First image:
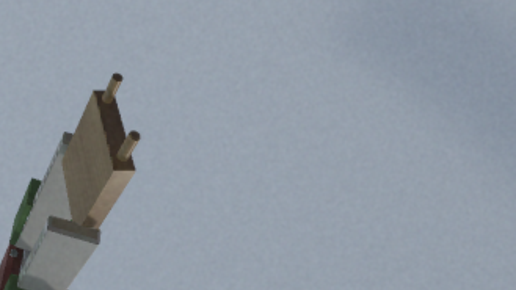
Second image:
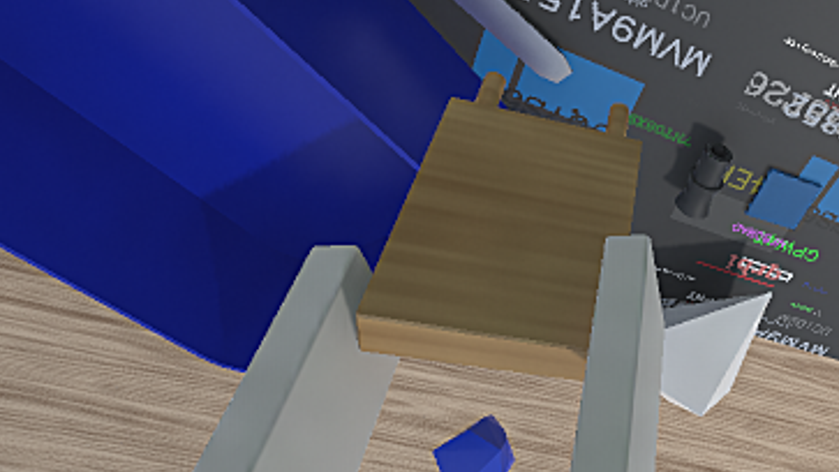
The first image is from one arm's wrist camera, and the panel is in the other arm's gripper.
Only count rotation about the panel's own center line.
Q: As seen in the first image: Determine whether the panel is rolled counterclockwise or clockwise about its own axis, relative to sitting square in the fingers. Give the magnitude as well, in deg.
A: 18 degrees counterclockwise
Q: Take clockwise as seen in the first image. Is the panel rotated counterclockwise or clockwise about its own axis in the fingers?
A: counterclockwise
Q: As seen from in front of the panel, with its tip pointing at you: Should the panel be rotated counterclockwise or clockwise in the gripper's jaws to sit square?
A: clockwise
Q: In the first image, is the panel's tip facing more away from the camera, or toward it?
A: toward
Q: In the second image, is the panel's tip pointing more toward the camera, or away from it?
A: away
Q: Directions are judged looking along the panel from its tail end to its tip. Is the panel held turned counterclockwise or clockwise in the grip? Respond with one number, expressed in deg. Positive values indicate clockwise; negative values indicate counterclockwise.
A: 18
